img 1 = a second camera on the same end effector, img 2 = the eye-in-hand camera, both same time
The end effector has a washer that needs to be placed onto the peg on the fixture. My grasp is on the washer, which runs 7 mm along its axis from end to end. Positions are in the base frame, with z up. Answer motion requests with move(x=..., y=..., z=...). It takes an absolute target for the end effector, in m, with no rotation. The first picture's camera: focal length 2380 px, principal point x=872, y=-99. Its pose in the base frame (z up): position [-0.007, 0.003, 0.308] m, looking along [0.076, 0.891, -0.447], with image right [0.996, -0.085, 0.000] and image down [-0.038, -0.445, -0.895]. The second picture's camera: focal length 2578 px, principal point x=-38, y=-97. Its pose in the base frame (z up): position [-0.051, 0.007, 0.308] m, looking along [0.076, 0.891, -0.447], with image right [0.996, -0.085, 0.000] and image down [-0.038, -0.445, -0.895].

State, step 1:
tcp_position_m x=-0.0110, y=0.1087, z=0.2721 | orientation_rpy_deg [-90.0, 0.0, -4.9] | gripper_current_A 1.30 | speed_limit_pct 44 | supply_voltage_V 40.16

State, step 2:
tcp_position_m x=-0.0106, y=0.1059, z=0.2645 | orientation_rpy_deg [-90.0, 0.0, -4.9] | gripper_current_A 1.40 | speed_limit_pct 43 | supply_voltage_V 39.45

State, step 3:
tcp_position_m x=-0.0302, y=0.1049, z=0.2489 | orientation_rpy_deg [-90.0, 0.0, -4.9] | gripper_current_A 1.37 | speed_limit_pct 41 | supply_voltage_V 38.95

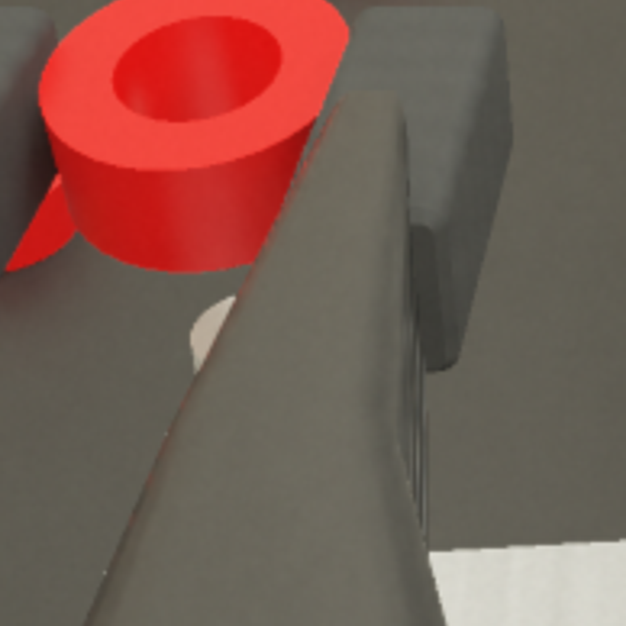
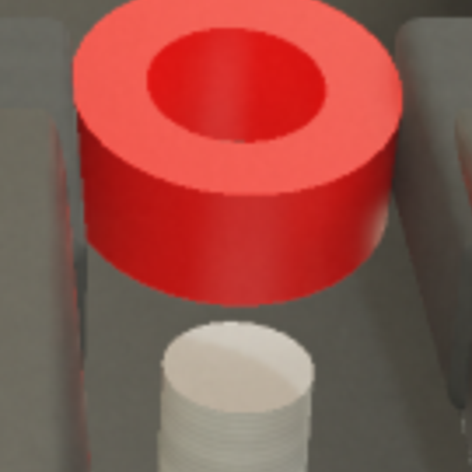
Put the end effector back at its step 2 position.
move(x=-0.0106, y=0.1059, z=0.2645)

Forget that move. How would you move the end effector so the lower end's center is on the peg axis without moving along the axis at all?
move(x=-0.0292, y=0.1048, z=0.2489)
